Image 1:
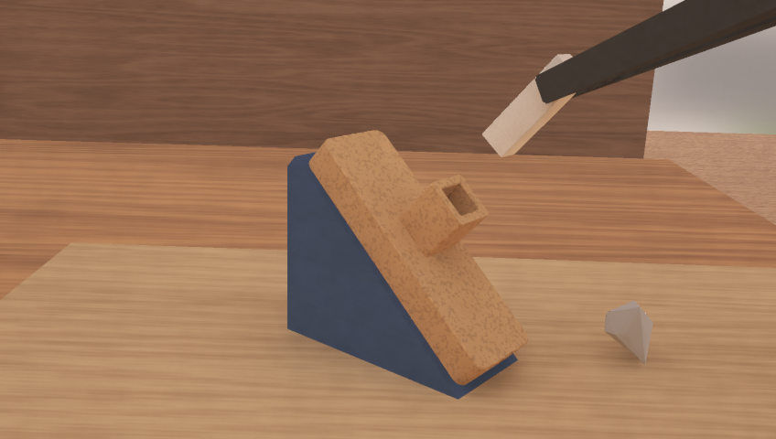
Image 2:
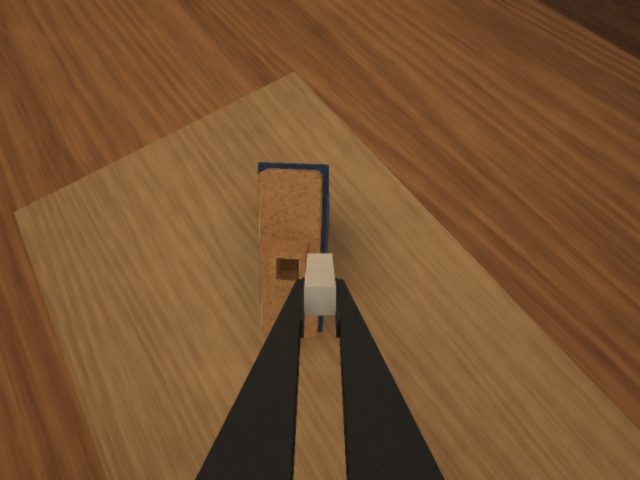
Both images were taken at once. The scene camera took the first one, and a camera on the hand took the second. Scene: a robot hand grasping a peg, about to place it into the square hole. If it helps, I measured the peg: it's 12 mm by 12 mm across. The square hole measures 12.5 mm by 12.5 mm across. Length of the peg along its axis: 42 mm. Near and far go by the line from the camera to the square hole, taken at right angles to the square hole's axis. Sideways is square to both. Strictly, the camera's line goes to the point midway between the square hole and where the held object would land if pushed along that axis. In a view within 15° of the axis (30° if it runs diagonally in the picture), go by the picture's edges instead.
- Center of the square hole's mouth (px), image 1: (460, 198)
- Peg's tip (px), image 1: (498, 143)
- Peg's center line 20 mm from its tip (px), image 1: (533, 108)
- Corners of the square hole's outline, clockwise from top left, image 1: (441, 188), (460, 182), (479, 208), (461, 215)
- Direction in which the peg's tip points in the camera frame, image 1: [-0.57, 0.61, 0.55]
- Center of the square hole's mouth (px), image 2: (287, 269)
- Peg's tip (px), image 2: (319, 264)
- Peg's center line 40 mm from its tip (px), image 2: (319, 299)
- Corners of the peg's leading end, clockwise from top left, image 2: (307, 253), (332, 253), (332, 276), (307, 276)
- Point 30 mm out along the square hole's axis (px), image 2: (277, 293)
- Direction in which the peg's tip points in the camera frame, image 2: [0.00, -0.26, 0.97]
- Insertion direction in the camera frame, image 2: [0.07, -0.29, 0.95]
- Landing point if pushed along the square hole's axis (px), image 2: (322, 254)
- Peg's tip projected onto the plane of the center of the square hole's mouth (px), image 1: (472, 169)
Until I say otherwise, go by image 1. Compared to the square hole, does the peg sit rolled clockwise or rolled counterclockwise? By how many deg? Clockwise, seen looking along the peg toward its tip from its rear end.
Counterclockwise, 2°
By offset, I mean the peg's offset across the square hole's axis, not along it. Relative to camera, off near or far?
Far
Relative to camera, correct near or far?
Near
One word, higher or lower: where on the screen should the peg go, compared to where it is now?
lower
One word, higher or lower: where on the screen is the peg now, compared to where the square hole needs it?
higher
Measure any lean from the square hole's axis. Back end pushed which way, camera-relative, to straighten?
Toward the camera.
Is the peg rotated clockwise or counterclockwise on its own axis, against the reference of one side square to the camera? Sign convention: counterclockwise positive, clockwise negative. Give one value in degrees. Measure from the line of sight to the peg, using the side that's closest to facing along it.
-15
